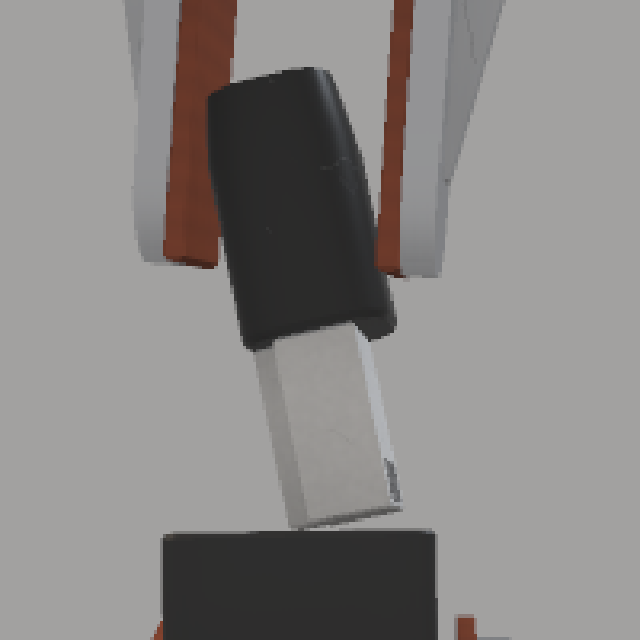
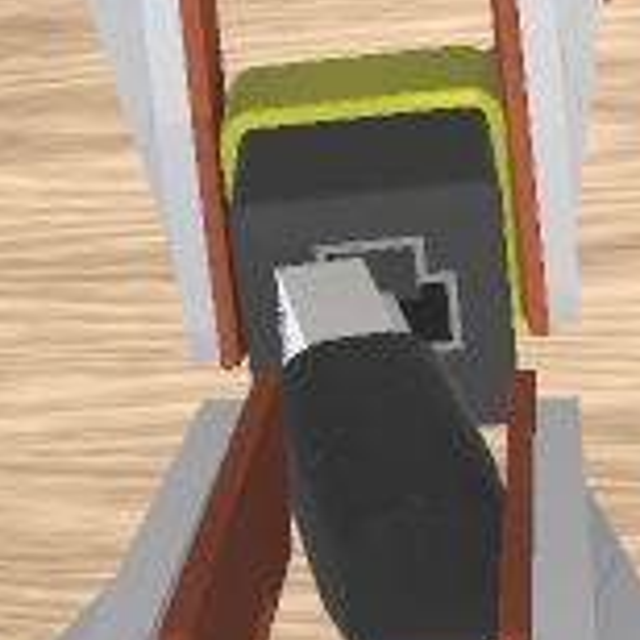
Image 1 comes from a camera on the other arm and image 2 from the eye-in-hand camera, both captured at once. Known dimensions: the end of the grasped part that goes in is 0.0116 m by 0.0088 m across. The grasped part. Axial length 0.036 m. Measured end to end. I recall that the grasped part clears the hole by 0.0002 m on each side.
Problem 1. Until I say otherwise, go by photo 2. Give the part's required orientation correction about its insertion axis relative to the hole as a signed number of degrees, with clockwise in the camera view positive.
-4°
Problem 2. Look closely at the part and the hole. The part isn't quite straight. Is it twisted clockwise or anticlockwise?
clockwise
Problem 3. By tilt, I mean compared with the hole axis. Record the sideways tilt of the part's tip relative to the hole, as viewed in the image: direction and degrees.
Left, 11°
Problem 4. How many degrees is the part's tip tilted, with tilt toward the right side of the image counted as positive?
-11°
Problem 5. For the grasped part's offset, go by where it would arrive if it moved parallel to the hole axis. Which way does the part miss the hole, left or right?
left
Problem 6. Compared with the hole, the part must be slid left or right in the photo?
Right
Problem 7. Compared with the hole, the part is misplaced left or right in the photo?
Left
